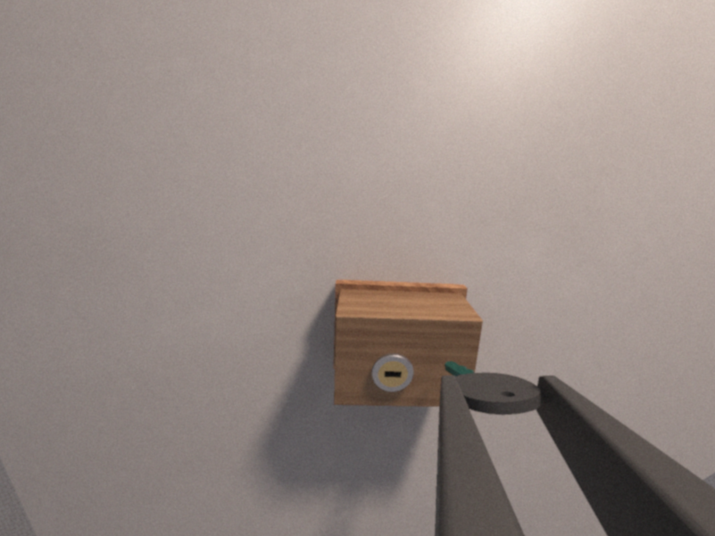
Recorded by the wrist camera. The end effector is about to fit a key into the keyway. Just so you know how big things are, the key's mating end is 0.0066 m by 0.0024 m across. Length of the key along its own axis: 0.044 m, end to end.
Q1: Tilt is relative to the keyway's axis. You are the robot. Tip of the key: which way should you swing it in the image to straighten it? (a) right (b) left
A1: a

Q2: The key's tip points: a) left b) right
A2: a

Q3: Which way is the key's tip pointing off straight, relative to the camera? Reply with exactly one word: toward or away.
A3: away

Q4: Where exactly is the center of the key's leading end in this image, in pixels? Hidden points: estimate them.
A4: [449, 364]

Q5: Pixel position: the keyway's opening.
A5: [392, 374]

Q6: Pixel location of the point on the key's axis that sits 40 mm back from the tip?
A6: [509, 401]

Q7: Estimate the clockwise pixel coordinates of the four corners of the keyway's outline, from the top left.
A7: [384, 370], [401, 371], [401, 377], [384, 377]

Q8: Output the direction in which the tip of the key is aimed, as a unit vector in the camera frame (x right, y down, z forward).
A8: [-0.21, 0.06, 0.98]

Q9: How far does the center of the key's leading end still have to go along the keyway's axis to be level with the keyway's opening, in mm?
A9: 3 mm

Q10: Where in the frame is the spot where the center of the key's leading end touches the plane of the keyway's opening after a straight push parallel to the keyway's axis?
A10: [447, 360]
